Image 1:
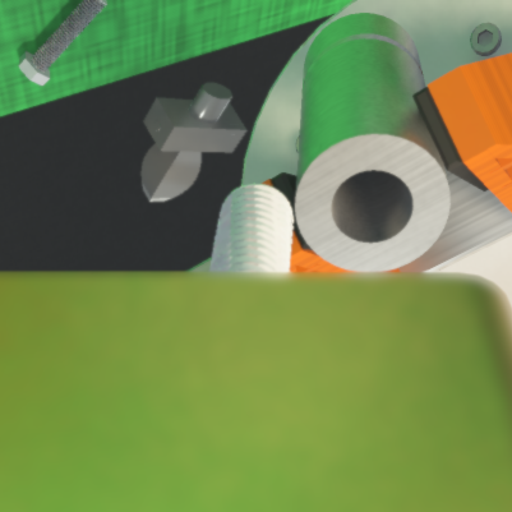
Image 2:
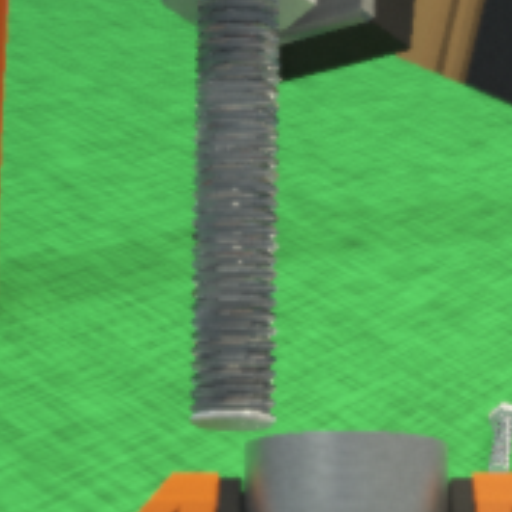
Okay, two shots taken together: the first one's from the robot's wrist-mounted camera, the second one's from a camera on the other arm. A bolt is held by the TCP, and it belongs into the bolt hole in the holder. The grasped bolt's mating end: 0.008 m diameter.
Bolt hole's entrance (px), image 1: (372, 207)
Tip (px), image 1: (257, 214)
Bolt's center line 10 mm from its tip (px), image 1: (250, 265)
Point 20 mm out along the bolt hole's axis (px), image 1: (380, 314)
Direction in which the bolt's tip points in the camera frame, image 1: [0.04, -0.65, 0.76]
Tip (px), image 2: (232, 424)
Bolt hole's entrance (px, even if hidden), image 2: (345, 446)
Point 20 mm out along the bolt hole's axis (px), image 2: (345, 217)
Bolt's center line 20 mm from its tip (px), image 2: (235, 211)
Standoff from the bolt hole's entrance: 3 mm
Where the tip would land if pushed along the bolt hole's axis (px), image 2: (232, 457)
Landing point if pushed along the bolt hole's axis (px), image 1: (258, 201)

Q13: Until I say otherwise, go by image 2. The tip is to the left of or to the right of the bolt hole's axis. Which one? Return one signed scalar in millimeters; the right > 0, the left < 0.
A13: -10

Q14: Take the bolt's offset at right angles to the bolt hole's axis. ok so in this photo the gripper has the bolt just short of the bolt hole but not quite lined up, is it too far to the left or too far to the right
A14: too far to the left

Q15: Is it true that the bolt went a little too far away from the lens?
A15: Yes

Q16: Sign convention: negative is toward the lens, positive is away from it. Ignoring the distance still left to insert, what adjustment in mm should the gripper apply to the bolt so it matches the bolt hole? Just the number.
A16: -8

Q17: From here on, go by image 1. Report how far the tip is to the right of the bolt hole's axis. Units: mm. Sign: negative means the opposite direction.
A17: -13

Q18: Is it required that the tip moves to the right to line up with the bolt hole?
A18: Yes
